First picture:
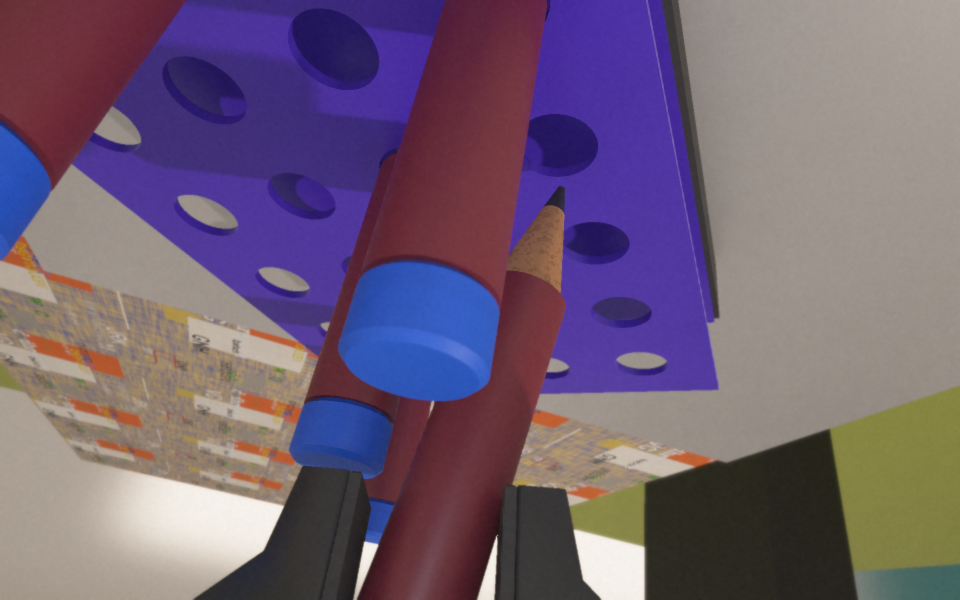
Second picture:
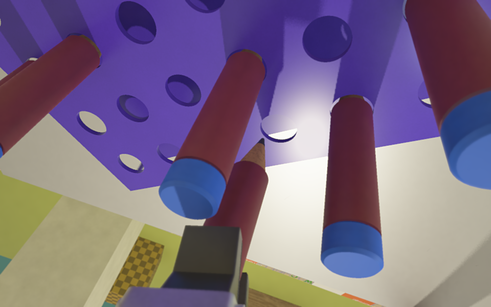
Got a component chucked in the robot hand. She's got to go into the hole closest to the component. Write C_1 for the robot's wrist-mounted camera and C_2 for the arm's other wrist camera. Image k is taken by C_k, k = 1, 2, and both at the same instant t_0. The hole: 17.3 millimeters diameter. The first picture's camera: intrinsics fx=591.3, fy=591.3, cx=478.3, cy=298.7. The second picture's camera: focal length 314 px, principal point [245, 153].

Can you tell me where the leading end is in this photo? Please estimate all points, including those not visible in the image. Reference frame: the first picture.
[561, 188]
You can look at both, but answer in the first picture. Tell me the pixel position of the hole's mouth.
[555, 147]
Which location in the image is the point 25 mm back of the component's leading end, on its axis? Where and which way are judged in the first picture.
[528, 283]
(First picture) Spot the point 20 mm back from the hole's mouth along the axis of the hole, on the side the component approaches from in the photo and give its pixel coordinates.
[547, 222]
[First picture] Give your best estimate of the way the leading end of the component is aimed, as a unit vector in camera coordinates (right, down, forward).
[0.32, -0.81, 0.49]
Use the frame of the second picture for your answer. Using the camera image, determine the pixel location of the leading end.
[262, 139]
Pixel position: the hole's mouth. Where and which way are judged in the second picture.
[278, 129]
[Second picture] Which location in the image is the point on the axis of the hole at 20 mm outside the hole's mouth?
[270, 159]
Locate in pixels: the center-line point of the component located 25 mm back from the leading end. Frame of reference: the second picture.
[250, 172]
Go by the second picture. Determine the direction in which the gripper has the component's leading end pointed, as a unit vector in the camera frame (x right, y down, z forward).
[0.24, -0.57, 0.79]
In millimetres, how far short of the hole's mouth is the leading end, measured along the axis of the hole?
5.3 mm
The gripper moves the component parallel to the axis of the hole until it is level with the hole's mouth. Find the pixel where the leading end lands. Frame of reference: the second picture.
[264, 131]
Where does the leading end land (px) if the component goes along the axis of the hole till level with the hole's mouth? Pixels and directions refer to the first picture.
[563, 170]
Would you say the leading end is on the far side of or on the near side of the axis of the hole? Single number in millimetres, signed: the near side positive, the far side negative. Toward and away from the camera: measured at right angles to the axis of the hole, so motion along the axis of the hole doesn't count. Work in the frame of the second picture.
-3.7
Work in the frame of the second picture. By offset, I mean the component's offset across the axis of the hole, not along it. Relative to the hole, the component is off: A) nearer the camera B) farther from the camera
B
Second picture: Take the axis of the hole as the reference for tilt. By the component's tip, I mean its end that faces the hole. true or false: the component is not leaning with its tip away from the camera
false
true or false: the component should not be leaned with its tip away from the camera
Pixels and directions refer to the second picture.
true
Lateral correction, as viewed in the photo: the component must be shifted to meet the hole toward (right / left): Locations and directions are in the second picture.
Right
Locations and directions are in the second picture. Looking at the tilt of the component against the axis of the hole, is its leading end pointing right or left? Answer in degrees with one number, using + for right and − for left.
2
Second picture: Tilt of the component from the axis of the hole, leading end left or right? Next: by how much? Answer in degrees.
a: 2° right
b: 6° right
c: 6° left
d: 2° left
a
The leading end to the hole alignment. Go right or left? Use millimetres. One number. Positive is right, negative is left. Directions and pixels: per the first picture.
-2.1
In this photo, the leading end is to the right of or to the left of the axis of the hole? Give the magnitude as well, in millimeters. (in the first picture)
right, 2.1 mm
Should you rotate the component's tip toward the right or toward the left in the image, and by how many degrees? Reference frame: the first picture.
Toward the left, 10°
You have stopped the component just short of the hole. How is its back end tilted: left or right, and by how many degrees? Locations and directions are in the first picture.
Left, 10°
